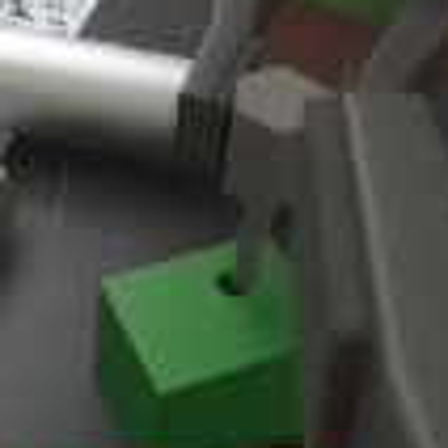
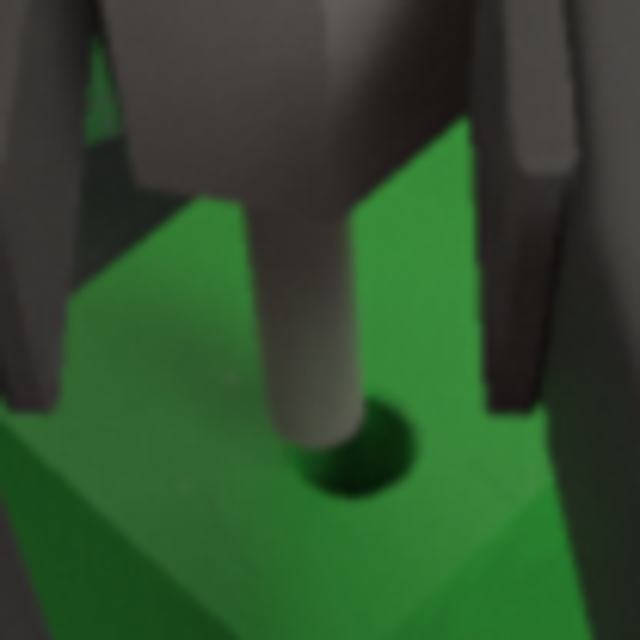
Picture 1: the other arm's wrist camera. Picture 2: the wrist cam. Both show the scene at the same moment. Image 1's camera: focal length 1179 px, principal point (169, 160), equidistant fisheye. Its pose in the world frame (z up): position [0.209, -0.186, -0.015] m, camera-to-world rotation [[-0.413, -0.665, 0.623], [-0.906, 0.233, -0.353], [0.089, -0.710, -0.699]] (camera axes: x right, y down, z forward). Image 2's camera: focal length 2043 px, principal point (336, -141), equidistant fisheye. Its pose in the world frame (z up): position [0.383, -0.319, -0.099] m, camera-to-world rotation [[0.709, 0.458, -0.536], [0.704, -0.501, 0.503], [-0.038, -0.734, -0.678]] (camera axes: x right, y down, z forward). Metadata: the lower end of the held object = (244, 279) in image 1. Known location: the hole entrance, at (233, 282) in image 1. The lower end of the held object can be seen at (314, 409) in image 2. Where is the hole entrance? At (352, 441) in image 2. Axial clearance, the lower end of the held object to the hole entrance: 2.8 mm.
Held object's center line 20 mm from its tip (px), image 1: (258, 212)
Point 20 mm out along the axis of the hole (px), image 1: (247, 217)
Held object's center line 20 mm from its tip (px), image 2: (296, 199)
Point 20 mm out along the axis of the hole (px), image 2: (339, 240)
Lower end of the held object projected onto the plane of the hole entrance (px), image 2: (317, 434)
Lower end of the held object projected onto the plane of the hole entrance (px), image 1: (242, 287)

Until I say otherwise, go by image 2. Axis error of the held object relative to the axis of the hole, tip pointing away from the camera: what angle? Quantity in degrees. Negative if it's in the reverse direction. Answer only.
0

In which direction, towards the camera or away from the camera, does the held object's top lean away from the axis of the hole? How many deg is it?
0°

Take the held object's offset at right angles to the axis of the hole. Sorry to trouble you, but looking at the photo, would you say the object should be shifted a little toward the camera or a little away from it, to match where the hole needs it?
toward

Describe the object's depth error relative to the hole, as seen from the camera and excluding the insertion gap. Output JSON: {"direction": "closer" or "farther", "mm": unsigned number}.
{"direction": "farther", "mm": 1}

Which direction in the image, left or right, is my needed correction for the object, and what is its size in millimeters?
Right, 2 mm

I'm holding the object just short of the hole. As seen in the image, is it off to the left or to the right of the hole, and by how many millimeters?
To the left, 2 mm
